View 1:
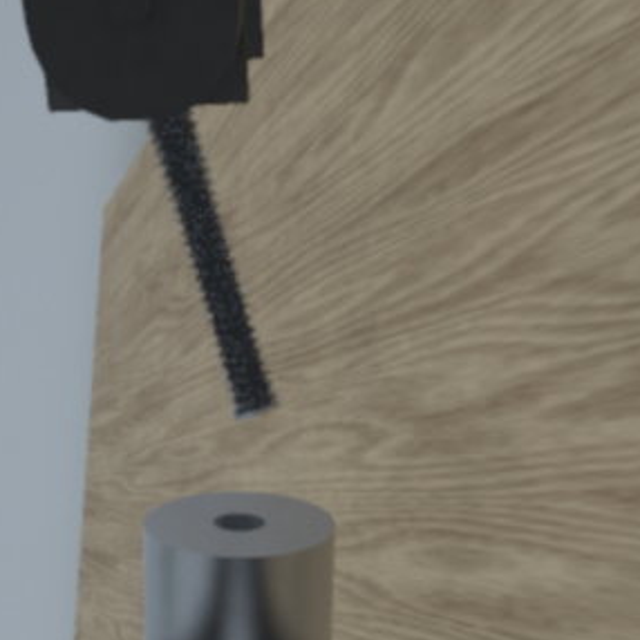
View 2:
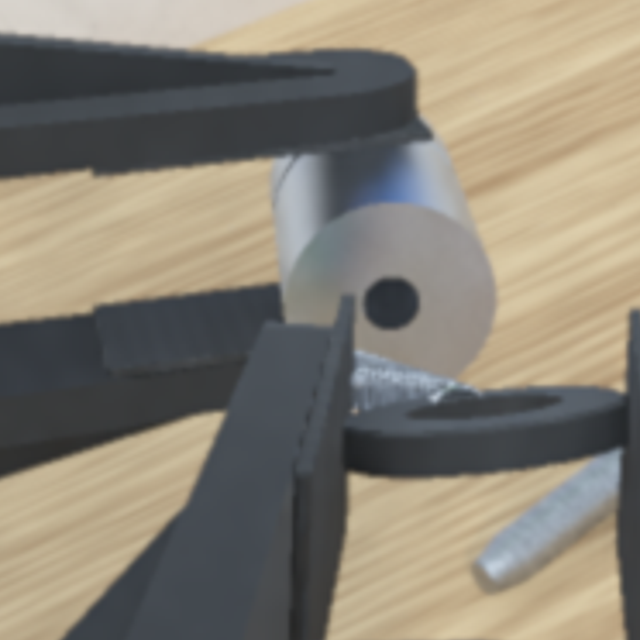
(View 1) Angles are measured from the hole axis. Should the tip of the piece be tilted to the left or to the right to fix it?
The tip should be tilted to the left.
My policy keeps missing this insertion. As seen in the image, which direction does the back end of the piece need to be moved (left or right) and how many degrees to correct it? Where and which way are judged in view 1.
Right, 17.4 degrees
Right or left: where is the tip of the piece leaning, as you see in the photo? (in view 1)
right
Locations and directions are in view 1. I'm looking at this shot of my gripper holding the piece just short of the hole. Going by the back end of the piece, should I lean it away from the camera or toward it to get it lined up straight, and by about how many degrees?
Toward the camera, 10.3°
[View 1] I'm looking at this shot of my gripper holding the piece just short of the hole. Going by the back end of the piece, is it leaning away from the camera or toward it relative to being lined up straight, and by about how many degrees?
Away from the camera, 10.3°
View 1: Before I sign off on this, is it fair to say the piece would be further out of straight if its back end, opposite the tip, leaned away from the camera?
Yes
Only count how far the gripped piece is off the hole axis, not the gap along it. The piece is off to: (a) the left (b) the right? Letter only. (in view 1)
b
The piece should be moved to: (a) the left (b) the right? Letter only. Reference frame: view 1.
a
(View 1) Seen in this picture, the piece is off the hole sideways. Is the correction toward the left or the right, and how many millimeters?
Toward the left, 1.6 mm
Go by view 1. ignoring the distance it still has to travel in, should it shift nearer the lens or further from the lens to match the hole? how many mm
further from the lens, 4.3 mm
